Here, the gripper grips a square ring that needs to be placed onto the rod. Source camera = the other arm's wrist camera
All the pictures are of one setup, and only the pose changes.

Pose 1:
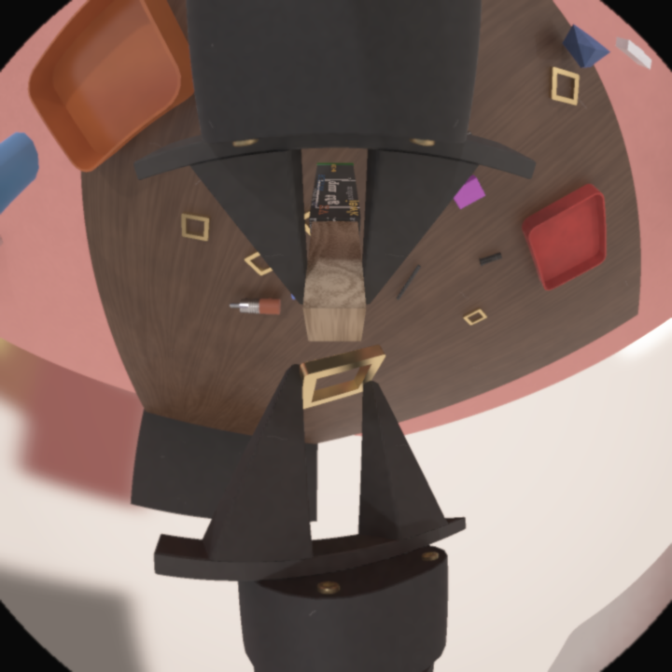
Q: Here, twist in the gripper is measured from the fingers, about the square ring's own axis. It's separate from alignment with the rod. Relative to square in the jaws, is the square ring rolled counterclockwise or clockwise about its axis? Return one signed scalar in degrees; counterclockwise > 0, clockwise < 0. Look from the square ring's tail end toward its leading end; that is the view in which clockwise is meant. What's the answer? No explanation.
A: 22
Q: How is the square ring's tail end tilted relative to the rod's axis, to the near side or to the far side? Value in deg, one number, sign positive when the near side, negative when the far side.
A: 1
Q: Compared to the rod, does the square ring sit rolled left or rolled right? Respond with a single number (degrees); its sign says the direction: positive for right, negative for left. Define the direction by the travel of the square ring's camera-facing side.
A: 11
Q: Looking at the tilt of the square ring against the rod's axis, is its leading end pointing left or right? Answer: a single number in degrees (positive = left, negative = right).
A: 21
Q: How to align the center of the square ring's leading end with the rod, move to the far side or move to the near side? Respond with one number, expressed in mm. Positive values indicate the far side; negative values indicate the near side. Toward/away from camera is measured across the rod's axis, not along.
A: -15
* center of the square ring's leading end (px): (335, 374)

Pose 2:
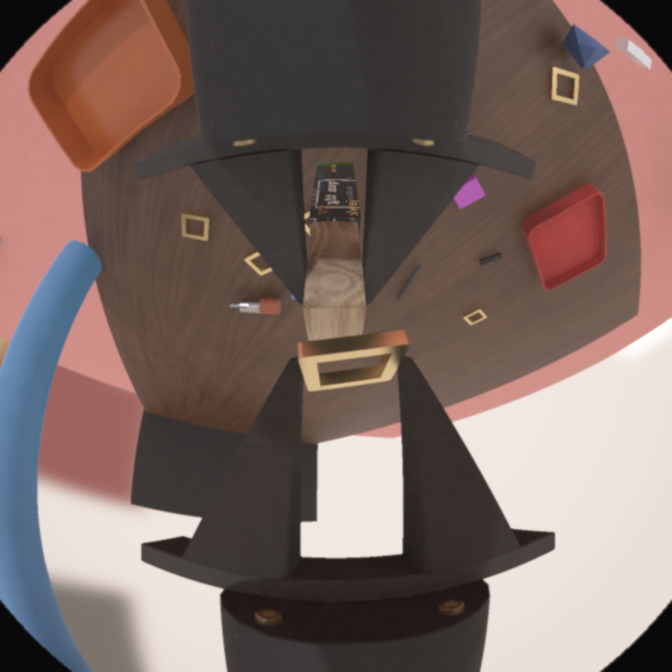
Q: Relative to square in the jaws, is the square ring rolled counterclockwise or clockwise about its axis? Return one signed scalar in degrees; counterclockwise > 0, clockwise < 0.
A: 0
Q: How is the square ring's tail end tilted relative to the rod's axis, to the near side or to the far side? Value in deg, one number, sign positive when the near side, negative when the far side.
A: -4
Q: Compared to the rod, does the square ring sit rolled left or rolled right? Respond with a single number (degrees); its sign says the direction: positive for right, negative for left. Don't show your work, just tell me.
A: 0
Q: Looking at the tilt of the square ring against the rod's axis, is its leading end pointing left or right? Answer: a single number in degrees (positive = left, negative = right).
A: 8
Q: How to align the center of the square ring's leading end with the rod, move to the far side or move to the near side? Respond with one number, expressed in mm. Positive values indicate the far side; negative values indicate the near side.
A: 3
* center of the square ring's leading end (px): (350, 357)

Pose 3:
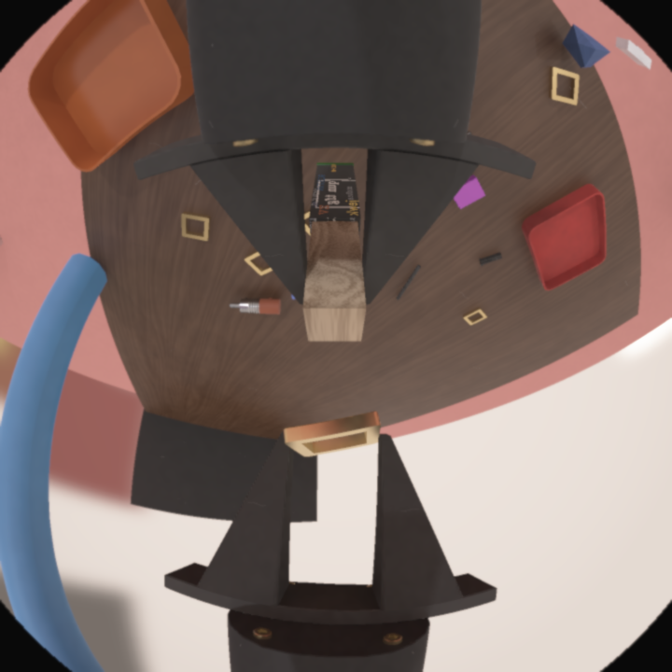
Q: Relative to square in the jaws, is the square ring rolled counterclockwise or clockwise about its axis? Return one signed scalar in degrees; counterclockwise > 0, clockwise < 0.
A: 7
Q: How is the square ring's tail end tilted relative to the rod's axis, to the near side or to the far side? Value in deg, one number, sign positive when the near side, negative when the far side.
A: 3
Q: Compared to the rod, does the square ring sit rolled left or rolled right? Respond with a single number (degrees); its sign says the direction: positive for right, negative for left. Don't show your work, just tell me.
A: -6
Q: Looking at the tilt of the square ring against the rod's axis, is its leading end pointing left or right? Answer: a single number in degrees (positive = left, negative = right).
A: 10
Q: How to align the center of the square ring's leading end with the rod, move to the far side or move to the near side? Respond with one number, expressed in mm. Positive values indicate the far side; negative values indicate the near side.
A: -17
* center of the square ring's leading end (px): (335, 431)

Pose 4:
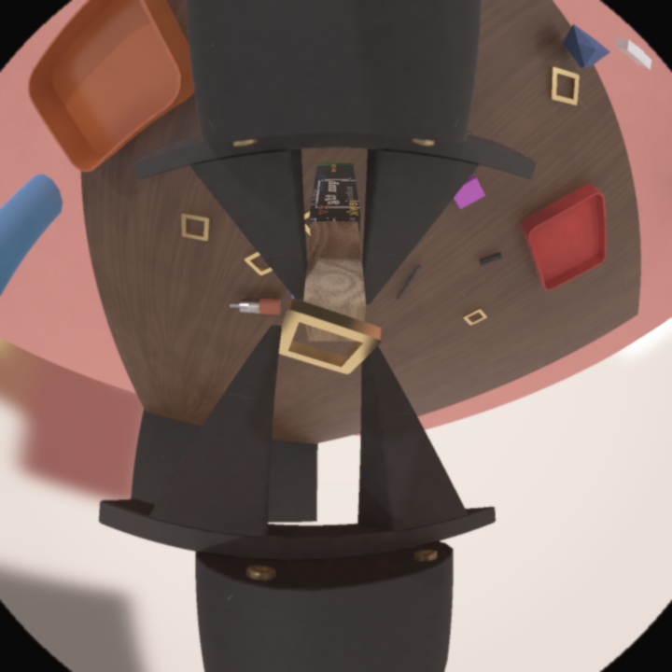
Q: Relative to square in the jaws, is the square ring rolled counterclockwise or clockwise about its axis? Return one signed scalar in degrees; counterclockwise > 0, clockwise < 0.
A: 0
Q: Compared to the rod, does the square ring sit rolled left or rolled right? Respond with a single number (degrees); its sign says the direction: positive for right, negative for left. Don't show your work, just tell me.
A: 18
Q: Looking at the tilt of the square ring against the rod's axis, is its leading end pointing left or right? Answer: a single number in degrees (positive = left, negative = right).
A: -10
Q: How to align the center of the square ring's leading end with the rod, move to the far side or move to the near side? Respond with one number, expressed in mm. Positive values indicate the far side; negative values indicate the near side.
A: 0
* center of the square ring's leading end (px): (325, 335)

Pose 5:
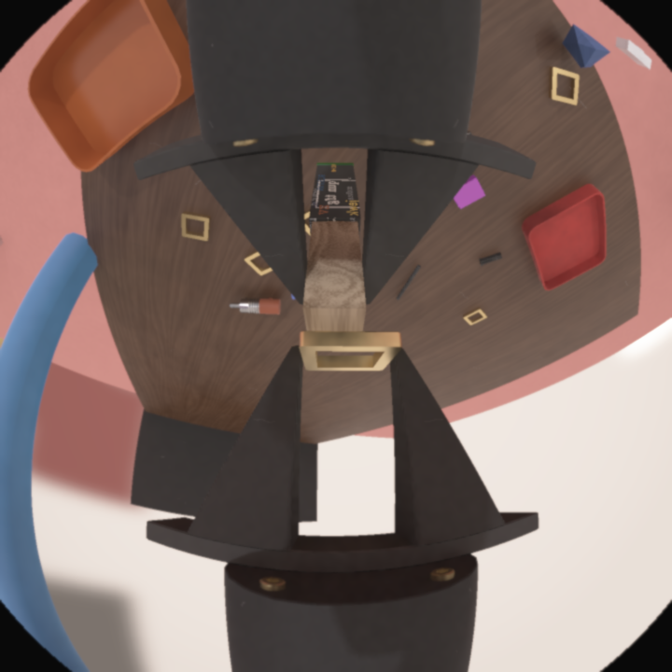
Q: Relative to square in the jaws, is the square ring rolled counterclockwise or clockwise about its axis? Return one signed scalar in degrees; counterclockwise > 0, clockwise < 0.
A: 0
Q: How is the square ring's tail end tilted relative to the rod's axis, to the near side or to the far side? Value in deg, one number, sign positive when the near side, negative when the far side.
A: -12
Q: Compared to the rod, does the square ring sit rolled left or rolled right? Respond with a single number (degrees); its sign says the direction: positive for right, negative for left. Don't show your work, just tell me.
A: 2
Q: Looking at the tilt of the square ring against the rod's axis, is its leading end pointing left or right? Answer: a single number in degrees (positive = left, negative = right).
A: 0
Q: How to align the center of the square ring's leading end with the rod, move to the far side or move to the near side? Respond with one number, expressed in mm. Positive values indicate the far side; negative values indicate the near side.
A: -1
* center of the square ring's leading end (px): (347, 347)

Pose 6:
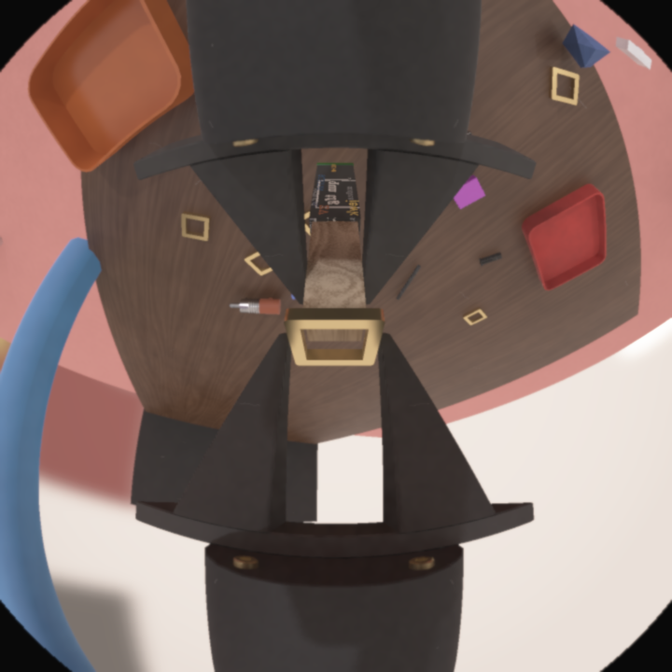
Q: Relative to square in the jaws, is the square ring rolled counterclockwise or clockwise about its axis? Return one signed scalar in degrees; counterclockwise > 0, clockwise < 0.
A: 0
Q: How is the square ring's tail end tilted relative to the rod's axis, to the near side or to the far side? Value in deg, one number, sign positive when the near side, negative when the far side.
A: 0
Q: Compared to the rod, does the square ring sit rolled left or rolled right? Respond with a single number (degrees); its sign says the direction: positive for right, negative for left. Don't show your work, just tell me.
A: 0
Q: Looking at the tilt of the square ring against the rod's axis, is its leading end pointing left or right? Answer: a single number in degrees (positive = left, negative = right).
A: 0
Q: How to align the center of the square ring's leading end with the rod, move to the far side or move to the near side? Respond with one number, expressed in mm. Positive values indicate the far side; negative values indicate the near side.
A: 0
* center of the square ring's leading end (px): (334, 334)

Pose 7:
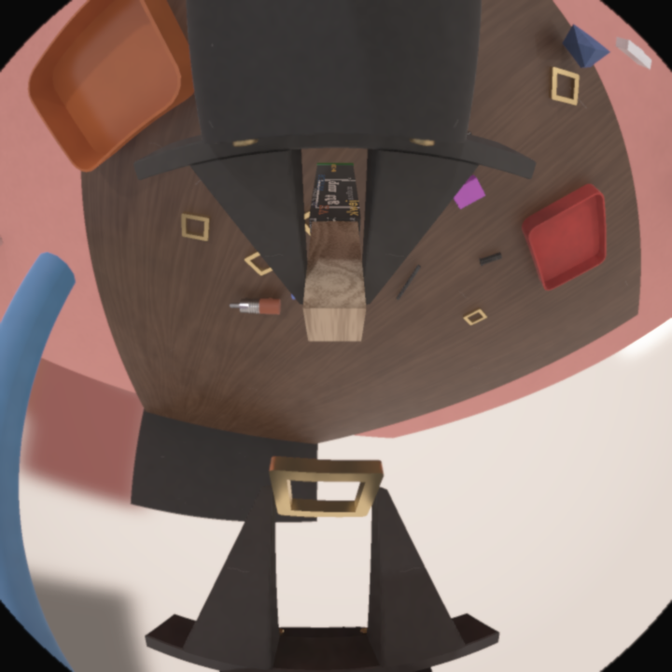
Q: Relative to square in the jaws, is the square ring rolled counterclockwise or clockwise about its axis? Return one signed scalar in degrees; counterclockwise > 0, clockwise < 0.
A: 0
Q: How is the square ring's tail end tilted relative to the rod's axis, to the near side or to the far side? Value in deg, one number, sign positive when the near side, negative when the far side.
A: 29
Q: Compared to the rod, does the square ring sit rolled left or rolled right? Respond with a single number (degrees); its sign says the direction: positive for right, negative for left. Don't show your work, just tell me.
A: 5
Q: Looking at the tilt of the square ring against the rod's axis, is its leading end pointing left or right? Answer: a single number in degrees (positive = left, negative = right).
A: 1
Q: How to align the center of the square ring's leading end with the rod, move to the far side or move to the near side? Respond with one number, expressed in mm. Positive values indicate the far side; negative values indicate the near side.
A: -8
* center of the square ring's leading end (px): (324, 485)

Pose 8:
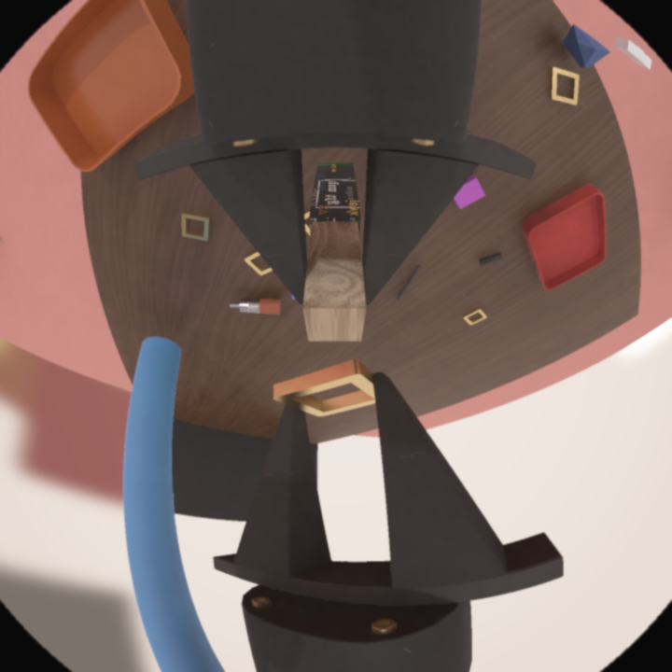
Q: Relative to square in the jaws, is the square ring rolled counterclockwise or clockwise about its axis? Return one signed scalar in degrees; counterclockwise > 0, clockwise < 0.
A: -4
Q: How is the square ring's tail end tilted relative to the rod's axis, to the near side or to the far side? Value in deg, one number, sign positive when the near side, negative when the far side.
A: 0
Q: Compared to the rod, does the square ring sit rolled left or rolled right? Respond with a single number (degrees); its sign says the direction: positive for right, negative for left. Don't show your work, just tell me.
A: -27
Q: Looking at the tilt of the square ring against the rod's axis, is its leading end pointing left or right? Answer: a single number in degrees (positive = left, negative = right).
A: 6
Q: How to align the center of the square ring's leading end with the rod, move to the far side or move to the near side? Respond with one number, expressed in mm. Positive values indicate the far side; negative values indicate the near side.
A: -7
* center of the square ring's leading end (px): (334, 386)
